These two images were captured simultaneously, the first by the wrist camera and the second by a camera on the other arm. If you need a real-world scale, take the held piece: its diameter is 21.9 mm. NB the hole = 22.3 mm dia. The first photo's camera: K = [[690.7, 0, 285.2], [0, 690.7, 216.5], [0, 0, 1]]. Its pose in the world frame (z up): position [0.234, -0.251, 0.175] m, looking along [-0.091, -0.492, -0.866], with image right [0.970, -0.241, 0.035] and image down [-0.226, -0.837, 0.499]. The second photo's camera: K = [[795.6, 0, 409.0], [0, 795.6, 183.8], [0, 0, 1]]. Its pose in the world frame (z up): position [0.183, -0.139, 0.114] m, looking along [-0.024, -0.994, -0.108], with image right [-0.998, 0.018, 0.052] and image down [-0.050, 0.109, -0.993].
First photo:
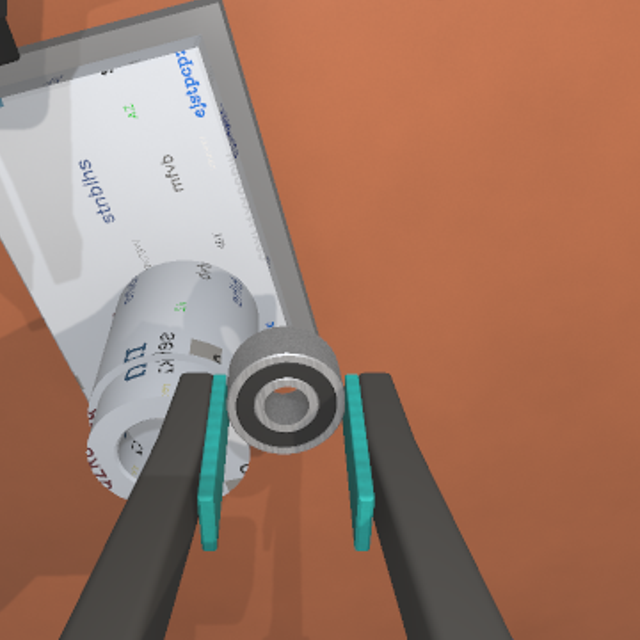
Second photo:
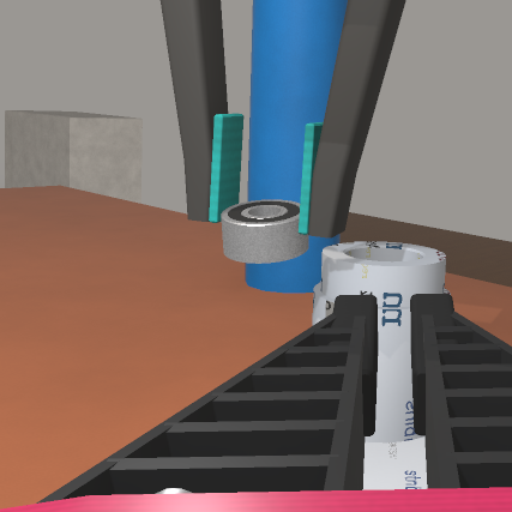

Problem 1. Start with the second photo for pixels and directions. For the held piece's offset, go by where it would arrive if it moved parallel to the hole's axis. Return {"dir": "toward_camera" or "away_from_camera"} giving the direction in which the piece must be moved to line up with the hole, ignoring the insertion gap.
{"dir": "away_from_camera"}
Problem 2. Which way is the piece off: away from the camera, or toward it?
toward
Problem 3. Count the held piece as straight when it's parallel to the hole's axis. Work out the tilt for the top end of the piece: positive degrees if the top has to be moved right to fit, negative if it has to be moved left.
+4.1°
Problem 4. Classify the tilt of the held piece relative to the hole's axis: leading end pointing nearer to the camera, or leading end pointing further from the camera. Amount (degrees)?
further, 9.0°
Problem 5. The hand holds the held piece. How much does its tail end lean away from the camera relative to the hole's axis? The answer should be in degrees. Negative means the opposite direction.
-9.0
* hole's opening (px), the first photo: (168, 456)
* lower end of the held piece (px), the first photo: (283, 375)
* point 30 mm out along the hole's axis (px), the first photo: (150, 588)
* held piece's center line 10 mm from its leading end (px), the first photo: (286, 406)
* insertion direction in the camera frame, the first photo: [-0.04, -0.50, 0.87]
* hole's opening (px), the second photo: (384, 252)
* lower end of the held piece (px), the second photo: (266, 248)
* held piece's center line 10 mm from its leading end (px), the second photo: (264, 211)
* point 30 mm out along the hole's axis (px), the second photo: (389, 147)
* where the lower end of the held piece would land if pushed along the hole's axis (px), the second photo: (266, 261)
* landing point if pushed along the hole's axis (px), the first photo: (283, 363)
